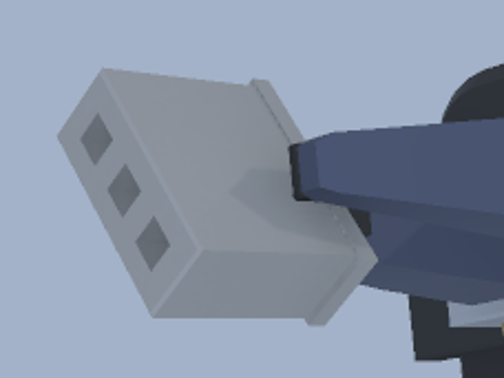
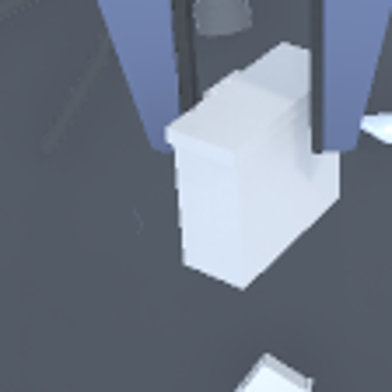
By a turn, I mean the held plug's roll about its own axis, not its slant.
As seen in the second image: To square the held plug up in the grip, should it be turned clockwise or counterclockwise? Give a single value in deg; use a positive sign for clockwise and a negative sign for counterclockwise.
-32
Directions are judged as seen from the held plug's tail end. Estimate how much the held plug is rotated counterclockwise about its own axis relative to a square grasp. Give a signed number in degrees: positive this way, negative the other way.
-32
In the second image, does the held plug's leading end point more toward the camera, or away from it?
Away
